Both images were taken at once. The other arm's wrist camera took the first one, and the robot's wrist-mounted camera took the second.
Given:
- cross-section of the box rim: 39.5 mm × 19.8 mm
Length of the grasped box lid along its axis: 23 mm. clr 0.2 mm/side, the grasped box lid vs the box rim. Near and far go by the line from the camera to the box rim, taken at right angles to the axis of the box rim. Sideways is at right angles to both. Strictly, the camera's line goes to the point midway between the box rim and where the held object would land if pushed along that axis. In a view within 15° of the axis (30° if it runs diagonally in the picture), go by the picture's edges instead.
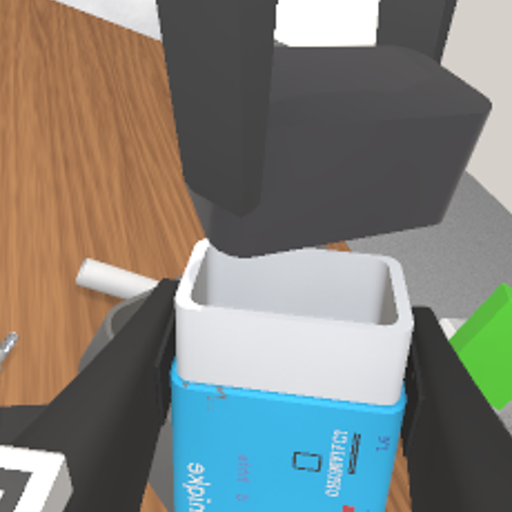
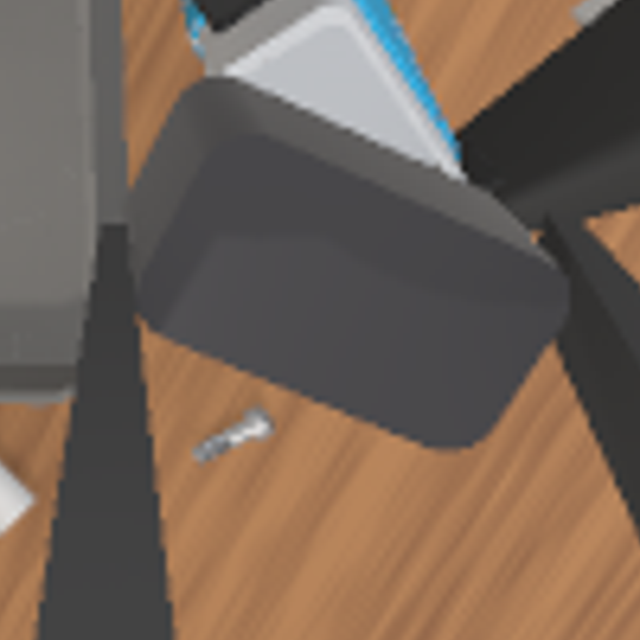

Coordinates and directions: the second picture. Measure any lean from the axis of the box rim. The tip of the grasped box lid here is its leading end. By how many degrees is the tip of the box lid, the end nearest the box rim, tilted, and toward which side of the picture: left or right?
5° to the left

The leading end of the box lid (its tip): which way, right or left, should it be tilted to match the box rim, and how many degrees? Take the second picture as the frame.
Right, 5°

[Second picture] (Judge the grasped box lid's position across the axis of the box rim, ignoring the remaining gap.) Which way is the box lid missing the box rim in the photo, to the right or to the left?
It's missing it to the left.

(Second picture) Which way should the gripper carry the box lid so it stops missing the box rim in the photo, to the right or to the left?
It should carry it to the right.

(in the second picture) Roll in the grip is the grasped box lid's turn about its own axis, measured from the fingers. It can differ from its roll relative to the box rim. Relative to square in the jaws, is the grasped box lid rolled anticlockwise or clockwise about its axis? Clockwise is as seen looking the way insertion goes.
clockwise

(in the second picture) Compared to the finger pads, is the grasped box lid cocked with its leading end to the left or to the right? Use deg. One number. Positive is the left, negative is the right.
+2

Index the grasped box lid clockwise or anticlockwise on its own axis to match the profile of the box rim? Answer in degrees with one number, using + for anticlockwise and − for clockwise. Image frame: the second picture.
-28

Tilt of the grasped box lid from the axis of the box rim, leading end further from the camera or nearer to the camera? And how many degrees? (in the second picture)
further, 9°

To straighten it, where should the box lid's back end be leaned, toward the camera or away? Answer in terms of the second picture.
It should be leaned away from the camera.
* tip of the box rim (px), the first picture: [294, 280]
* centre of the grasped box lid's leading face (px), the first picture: [315, 192]
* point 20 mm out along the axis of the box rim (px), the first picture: [302, 180]
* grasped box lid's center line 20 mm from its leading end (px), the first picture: [341, 94]
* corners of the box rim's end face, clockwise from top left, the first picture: [198, 236], [399, 257], [416, 334], [170, 307]
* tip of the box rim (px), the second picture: [348, 154]
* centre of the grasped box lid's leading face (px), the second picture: [311, 225]
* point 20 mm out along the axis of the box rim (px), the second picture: [377, 236]
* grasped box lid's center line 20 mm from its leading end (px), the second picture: [348, 289]
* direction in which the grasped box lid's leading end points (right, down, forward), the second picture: [-0.01, -0.41, 0.91]
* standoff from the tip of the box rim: 14.5 mm
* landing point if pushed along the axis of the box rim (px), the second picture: [294, 167]
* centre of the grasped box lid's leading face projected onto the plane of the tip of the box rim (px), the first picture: [309, 258]
